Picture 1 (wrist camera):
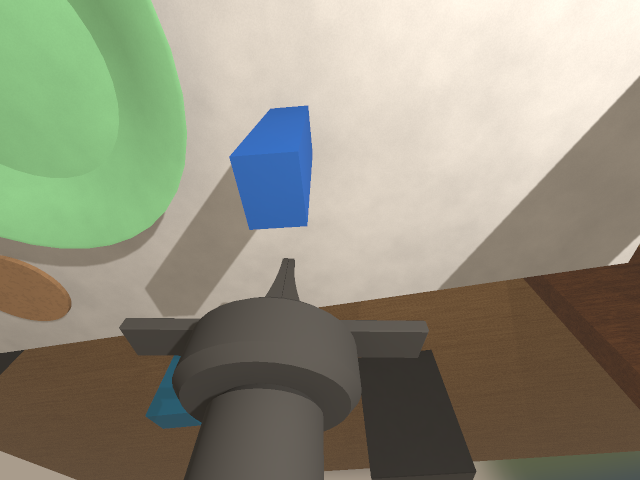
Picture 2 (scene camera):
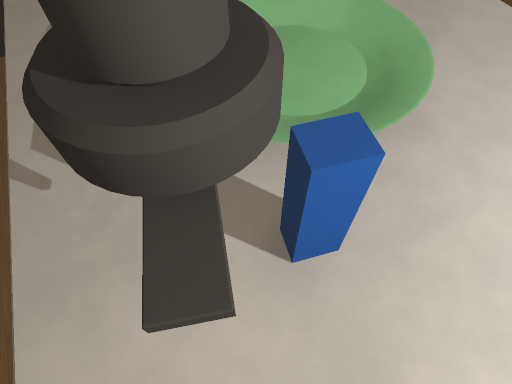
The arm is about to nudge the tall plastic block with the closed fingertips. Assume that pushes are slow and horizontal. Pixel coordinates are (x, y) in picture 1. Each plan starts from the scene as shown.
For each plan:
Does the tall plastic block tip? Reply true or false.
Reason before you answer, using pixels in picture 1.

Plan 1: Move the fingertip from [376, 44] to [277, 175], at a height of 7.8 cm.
Center of mass: [284, 154]
The push is 7.8 cm up, and the edge of the base is 2.0 cm past the center of mass.
Tipping takes table friction over about 0.3, and most tables have more.
Answer: true

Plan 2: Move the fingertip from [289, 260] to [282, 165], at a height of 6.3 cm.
Center of mass: [284, 154]
The push is 6.3 cm up, and the edge of the base is 1.6 cm past the center of mass.
Tipping takes table friction over about 0.3, and most tables have more.
Answer: true
